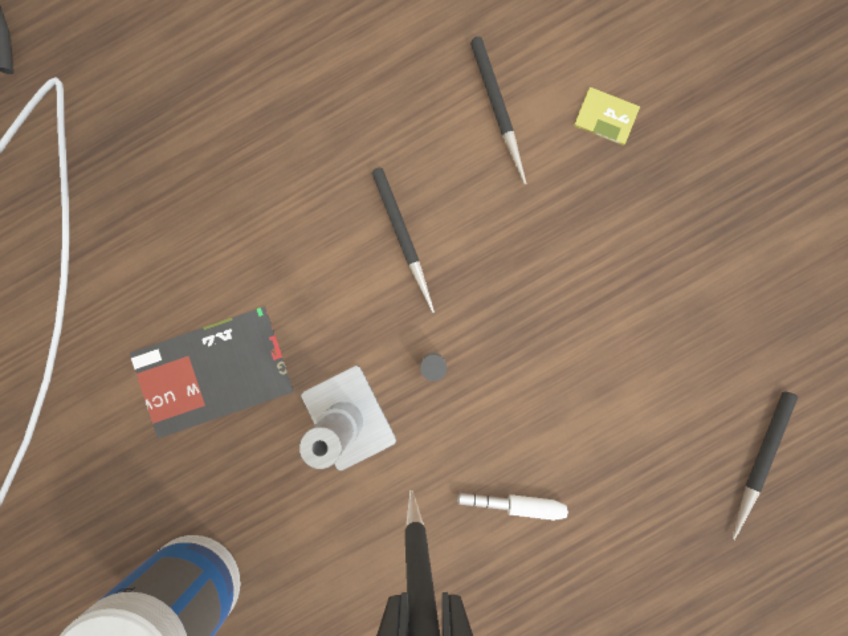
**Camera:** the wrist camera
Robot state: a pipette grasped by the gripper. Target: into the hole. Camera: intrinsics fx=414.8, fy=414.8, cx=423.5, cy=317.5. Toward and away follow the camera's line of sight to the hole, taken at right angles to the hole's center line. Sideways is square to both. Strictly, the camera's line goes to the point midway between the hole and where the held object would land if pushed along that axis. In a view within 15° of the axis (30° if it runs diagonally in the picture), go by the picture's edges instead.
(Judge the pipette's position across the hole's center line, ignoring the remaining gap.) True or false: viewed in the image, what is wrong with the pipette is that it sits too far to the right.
True
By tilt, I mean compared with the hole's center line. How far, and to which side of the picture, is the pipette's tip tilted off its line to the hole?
5.0° to the left
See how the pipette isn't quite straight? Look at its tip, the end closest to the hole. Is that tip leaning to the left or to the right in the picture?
Left
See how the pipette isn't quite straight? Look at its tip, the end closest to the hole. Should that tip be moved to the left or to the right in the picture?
Right
